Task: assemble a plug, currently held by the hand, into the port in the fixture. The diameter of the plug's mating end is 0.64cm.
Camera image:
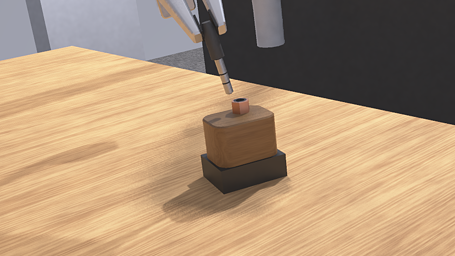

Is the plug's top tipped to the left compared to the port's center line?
Yes

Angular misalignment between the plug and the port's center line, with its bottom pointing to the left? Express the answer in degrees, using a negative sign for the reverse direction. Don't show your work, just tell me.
-12

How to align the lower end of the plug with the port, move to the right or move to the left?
Right

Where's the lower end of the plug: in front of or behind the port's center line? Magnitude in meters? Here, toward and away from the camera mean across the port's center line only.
Hard to tell from this view: probably between 0.0020 m in front and 0.0100 m behind. I'd look again from closer, or from another side.
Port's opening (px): (239, 100)
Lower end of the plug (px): (229, 93)
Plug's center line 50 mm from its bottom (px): (209, 32)
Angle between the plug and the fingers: 48°
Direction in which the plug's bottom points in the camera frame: [0.29, 0.88, 0.37]
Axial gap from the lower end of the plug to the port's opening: 0.0059 m
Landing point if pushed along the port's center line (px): (230, 100)
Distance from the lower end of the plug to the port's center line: 0.0073 m
